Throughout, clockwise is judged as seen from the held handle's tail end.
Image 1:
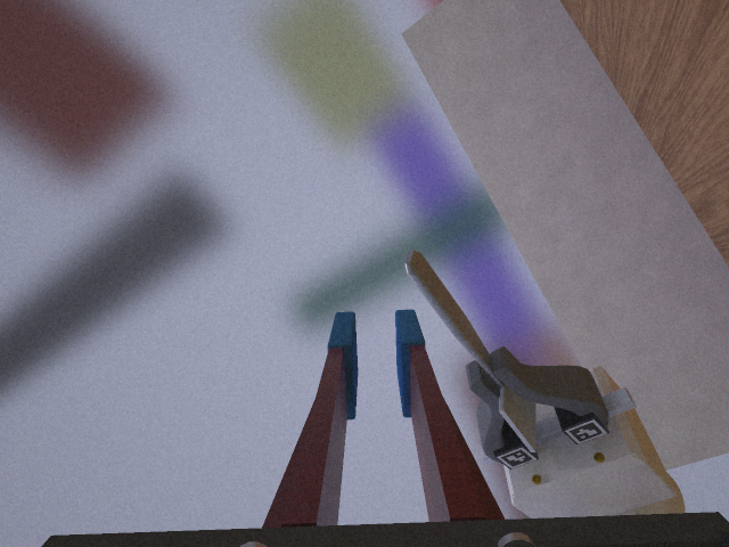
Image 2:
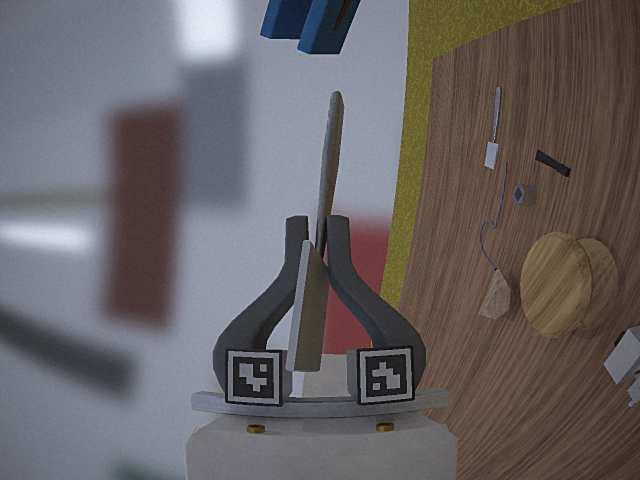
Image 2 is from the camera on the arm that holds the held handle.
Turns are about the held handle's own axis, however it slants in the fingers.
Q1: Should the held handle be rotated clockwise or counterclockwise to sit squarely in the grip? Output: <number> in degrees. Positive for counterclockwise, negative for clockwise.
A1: -13.9
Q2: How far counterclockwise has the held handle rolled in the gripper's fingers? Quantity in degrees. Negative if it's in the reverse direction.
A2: +13.9
